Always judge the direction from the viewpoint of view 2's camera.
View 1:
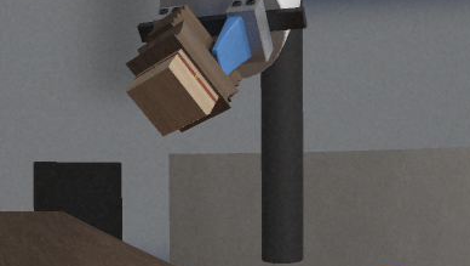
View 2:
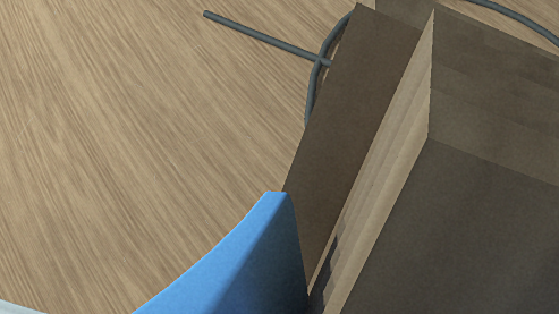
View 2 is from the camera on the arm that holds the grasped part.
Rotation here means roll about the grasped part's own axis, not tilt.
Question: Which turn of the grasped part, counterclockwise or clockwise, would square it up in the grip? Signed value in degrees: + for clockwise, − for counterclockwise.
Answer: -24.3
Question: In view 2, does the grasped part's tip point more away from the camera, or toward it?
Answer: Away
